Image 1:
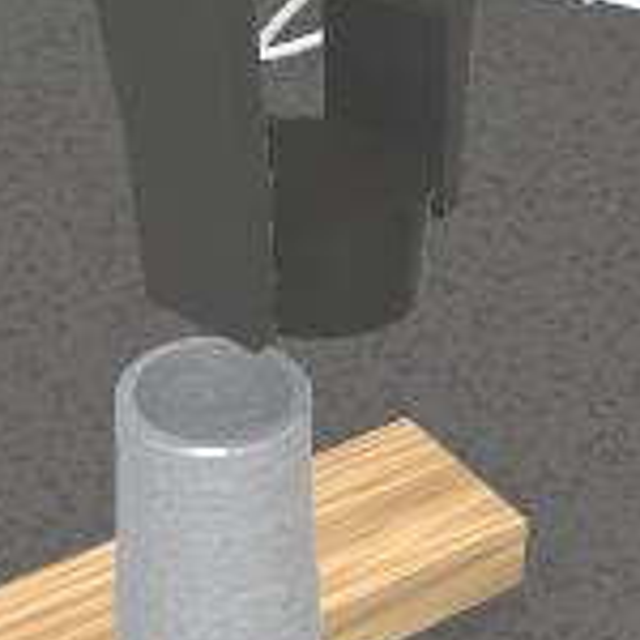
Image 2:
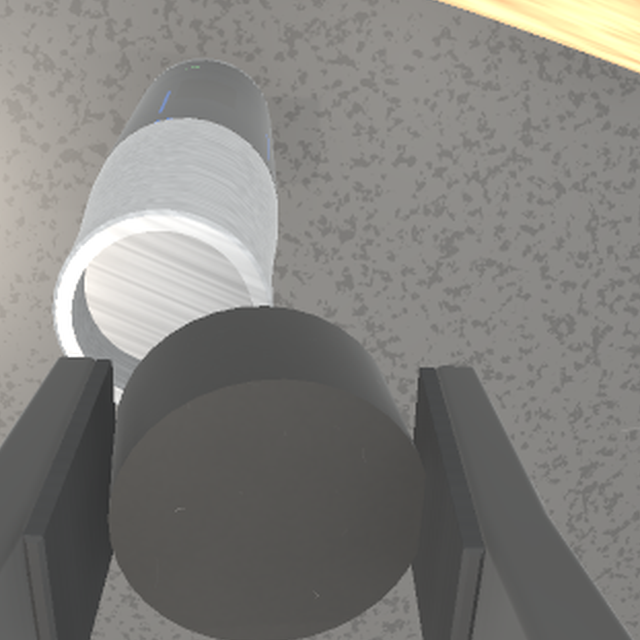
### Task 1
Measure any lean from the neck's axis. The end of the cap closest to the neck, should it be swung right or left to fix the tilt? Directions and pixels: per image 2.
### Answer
It should be swung right.
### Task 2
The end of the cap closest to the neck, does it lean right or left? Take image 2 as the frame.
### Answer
It leans left.
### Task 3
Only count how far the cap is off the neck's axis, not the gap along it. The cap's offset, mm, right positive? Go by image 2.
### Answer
12 mm
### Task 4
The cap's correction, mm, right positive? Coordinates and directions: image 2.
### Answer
-12 mm
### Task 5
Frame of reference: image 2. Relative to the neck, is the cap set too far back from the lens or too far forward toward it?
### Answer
Too far back from the lens, 6 mm.
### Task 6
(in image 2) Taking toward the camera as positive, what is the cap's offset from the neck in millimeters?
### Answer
-6 mm
